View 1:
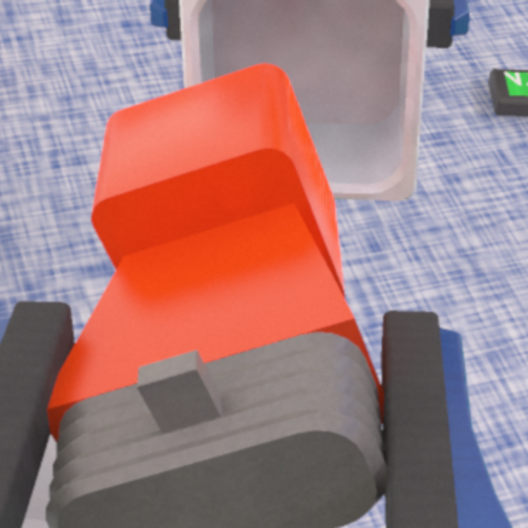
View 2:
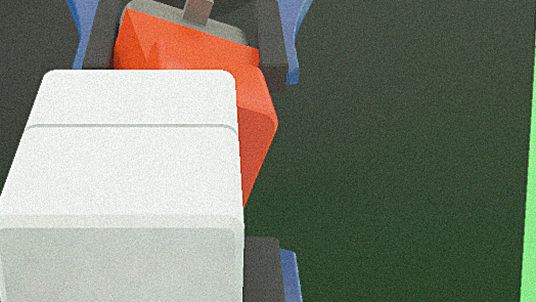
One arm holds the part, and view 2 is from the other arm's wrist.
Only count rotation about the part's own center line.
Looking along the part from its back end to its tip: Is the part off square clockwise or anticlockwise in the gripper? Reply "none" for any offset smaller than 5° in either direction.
anticlockwise
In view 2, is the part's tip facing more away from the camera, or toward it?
toward
